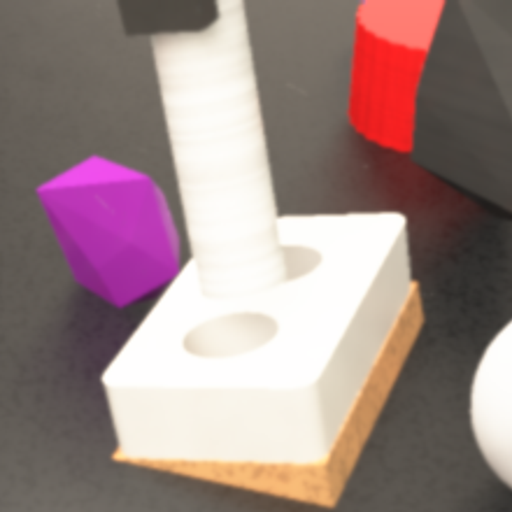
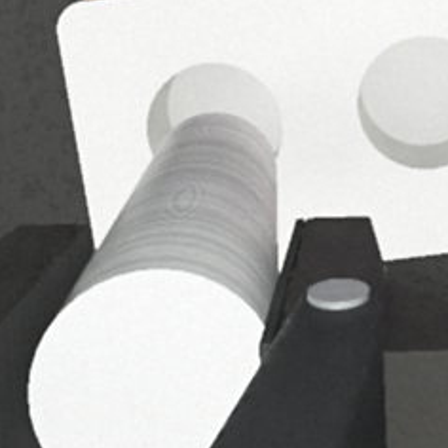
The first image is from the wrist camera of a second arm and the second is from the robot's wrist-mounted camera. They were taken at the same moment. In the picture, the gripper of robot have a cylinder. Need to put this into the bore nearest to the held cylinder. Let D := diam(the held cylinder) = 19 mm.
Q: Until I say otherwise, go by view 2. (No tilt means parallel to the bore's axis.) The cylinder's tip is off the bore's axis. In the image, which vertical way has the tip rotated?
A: Down

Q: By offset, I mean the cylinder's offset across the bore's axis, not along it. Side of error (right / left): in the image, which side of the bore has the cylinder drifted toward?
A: Right

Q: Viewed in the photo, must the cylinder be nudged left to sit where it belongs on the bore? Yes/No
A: Yes

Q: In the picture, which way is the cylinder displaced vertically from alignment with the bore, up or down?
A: Down

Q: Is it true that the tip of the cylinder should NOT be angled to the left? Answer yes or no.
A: yes
